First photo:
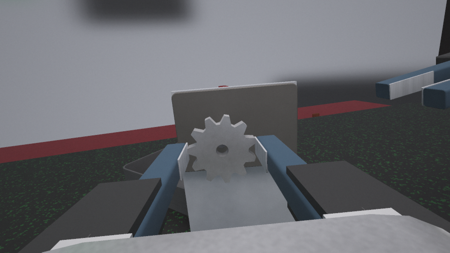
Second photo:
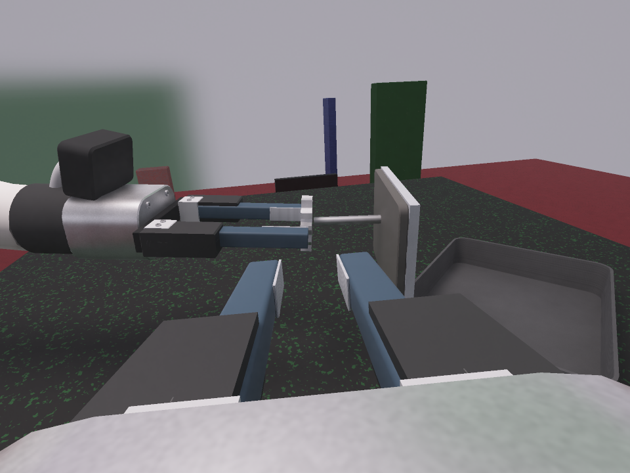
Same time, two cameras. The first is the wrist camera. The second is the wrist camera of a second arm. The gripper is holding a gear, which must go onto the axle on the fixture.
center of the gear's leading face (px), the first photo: (221, 147)
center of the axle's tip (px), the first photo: (221, 143)
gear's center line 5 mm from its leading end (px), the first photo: (222, 149)
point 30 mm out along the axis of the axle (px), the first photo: (221, 160)
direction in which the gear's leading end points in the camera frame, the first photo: [-0.04, -0.19, 0.98]
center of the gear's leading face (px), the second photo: (312, 224)
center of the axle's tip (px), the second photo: (314, 221)
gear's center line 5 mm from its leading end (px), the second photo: (305, 223)
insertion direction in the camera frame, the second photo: [1.00, -0.03, -0.05]
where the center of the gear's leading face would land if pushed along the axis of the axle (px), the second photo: (314, 223)
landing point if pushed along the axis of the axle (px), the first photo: (221, 146)

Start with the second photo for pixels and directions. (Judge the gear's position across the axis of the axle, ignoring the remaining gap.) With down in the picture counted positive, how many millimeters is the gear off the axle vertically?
2.1 mm

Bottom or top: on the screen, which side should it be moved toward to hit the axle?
top

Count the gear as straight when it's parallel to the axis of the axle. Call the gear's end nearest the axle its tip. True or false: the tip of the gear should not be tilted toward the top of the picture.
False

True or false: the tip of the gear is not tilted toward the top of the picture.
True

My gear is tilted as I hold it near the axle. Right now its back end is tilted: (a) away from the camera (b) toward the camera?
b

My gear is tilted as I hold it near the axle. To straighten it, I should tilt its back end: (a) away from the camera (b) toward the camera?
a
